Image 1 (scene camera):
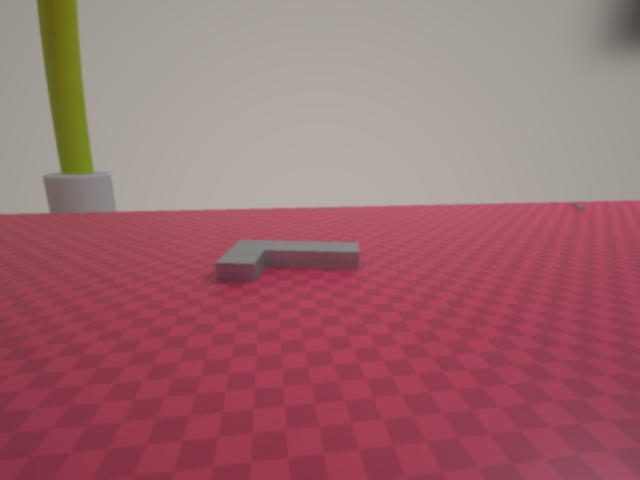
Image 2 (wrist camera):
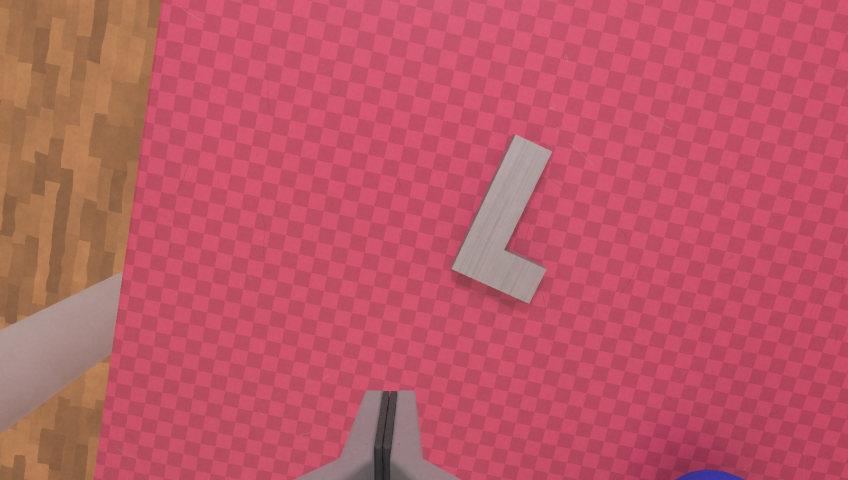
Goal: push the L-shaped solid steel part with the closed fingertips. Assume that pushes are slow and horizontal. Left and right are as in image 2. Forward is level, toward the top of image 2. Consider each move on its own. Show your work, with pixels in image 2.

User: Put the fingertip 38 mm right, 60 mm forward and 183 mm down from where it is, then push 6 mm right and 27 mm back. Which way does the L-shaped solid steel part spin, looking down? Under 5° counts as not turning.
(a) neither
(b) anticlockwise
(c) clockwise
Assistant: Center of mass: (503, 225)
Path: (487, 133) to (497, 189)
The line of the push goes through the center of mass.
The fingertip meets that side 54° from head-on, so it slides along it, and the force ends up left of the center of mass.
That turns it clockwise.
Answer: c

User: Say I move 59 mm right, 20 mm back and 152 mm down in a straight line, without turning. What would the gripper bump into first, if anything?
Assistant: Path of the gripper's tip: (390, 414) to (535, 309)
Height above the table: 189 mm to 37 mm
Nothing is in the way.
Answer: Nothing
